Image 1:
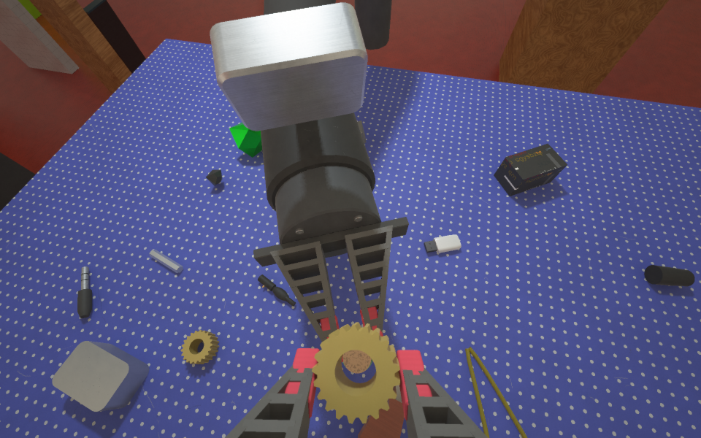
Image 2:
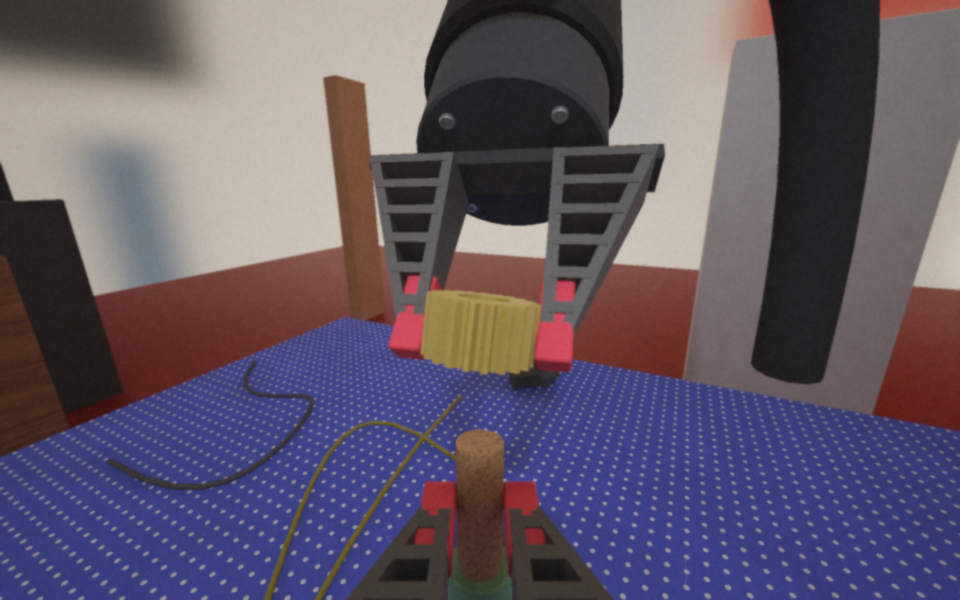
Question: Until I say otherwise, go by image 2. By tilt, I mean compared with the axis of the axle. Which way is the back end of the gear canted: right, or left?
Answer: It's canted right.
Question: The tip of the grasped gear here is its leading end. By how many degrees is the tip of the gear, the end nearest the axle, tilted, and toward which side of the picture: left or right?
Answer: 7° to the left
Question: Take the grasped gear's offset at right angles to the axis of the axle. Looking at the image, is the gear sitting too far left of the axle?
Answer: Yes
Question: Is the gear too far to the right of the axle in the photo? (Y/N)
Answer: N
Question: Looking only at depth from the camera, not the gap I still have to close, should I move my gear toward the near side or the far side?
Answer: Toward the near side.
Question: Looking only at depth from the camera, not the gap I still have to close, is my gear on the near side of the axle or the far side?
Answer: It's on the far side.
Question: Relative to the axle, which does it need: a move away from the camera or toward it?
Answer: toward
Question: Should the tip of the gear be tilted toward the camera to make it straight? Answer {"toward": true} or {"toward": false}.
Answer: {"toward": false}
